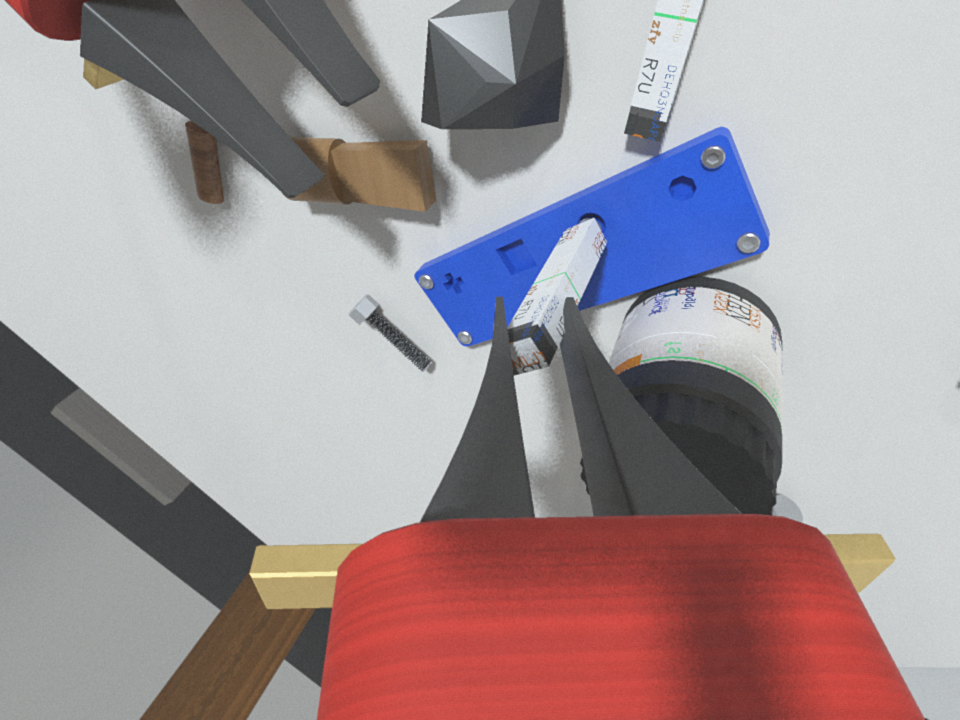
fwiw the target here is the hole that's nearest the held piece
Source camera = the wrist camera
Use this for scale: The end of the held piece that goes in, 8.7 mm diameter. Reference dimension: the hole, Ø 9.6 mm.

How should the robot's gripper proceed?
It's lined up and straight, so guide it straight in.
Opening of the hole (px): (591, 226)
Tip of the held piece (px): (589, 229)
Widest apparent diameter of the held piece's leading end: 23 px
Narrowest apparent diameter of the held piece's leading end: 21 px
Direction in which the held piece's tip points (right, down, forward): [0.37, -0.61, 0.70]
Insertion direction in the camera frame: [0.37, -0.61, 0.70]
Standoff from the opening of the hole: 0.21 cm
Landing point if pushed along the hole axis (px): (590, 226)
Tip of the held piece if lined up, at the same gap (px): (589, 229)
